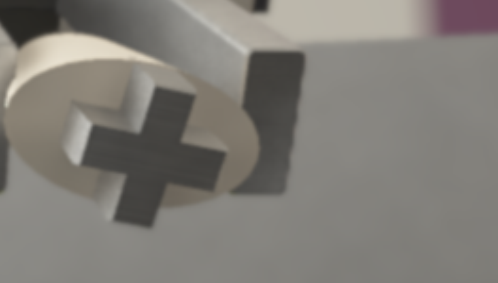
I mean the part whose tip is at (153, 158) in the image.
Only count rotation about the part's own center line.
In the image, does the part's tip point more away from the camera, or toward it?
toward

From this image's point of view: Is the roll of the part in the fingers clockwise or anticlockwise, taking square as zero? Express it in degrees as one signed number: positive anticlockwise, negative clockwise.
-11

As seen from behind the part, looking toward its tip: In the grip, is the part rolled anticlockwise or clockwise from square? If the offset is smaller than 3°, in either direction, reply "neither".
anticlockwise

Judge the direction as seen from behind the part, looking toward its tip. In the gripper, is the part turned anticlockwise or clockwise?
anticlockwise

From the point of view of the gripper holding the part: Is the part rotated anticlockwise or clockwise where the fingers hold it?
anticlockwise
